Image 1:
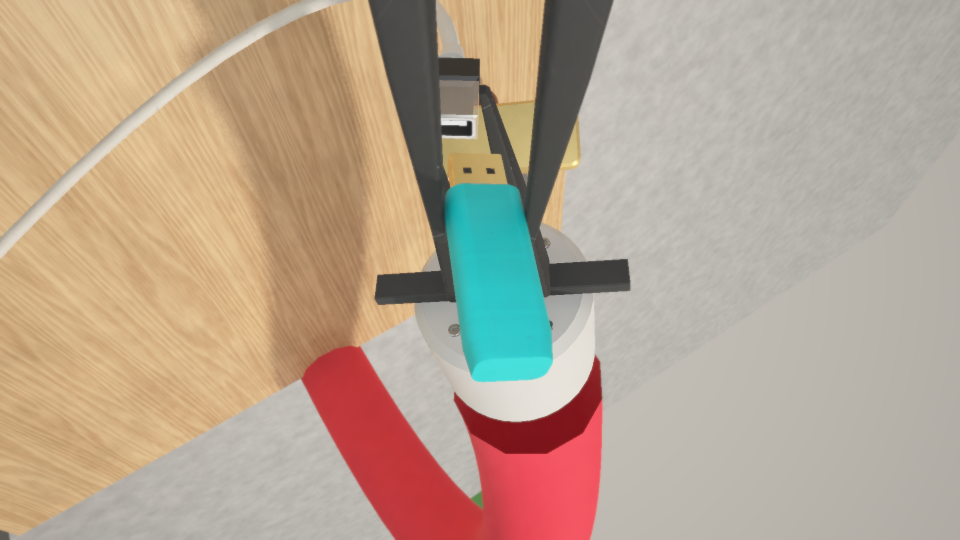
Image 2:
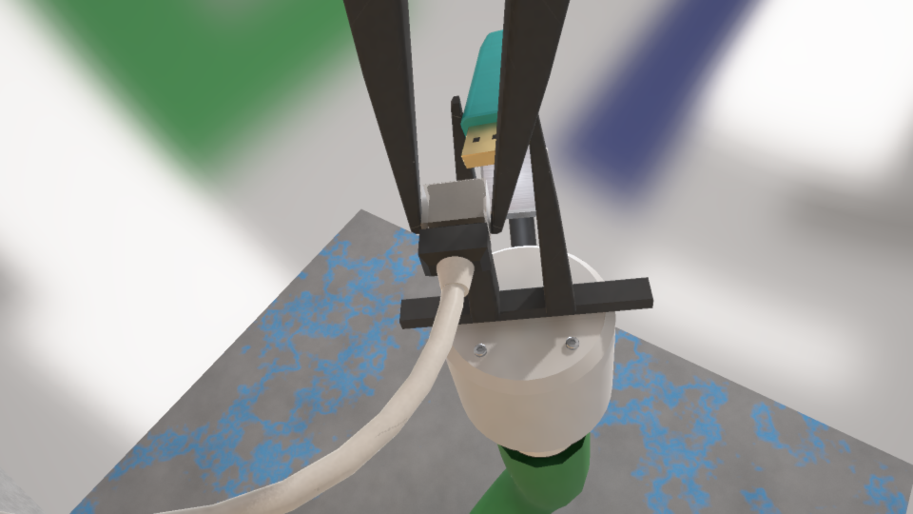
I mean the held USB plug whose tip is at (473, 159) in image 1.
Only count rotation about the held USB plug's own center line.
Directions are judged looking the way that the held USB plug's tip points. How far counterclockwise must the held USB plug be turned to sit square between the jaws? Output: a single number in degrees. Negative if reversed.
10

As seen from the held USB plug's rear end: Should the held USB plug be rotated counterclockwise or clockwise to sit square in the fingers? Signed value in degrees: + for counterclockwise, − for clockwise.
10

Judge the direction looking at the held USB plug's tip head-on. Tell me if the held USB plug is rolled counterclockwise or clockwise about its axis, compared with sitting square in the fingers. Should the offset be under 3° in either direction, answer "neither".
Counterclockwise
